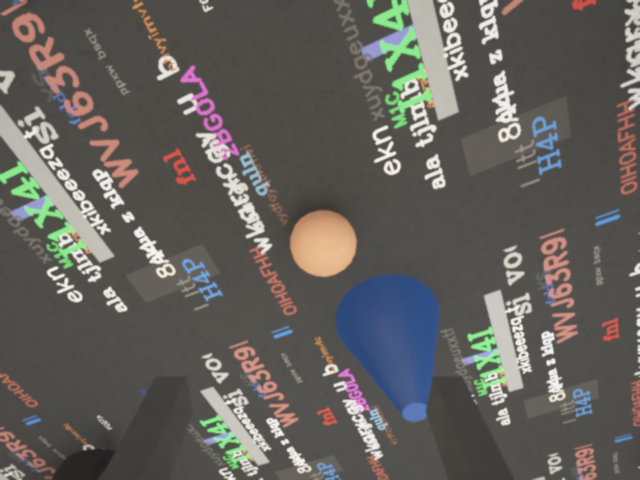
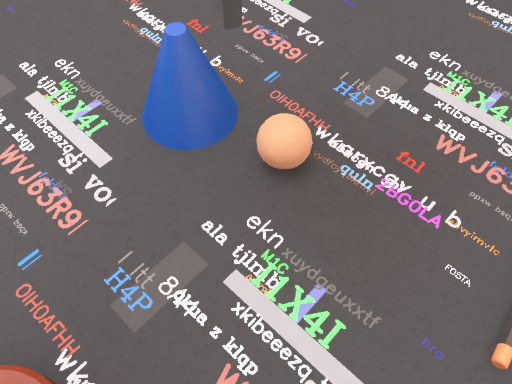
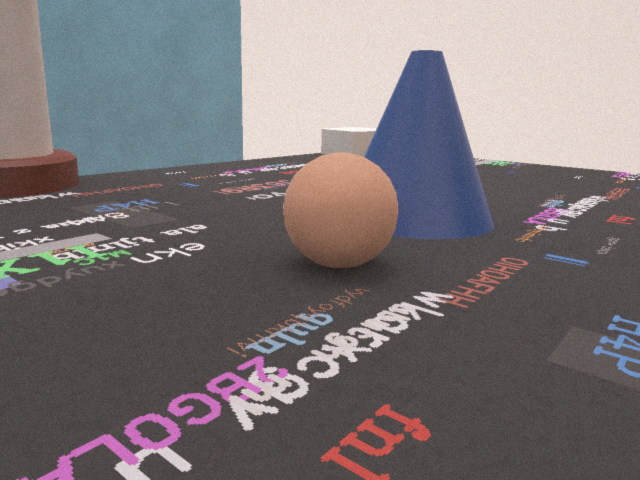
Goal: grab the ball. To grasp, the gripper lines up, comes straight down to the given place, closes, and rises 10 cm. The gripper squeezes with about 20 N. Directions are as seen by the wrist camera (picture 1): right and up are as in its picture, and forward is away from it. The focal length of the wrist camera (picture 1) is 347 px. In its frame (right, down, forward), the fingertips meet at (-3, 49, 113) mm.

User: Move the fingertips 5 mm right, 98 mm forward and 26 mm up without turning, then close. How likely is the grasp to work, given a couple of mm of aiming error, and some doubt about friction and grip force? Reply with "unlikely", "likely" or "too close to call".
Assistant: unlikely

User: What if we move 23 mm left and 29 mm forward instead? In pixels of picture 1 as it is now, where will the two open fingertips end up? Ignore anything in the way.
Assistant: (159, 361) and (350, 361)

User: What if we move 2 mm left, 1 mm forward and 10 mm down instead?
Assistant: (186, 421) and (421, 421)

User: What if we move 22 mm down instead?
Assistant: (190, 460) and (428, 459)
